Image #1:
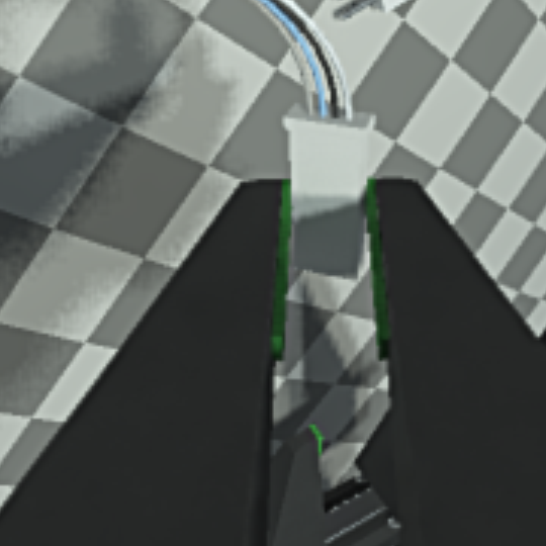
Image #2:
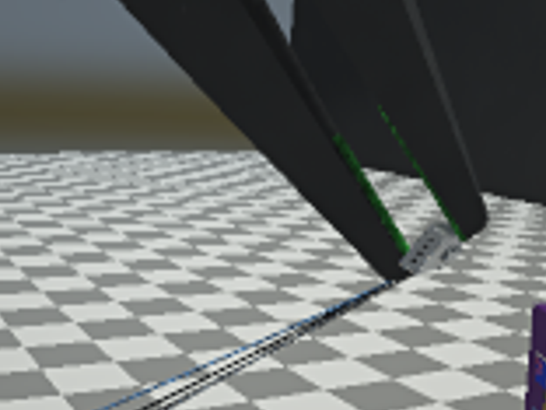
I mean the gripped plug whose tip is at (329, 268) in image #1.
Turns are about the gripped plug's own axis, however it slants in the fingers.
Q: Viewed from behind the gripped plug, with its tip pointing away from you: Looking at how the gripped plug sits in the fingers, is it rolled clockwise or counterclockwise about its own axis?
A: Clockwise

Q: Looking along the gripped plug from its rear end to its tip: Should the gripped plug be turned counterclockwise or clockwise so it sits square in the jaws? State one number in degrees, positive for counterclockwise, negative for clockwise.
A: 18

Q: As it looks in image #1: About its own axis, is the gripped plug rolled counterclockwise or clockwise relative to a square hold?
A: Clockwise

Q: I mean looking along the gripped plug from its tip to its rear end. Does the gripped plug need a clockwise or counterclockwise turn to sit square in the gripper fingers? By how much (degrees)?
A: Clockwise, 18°
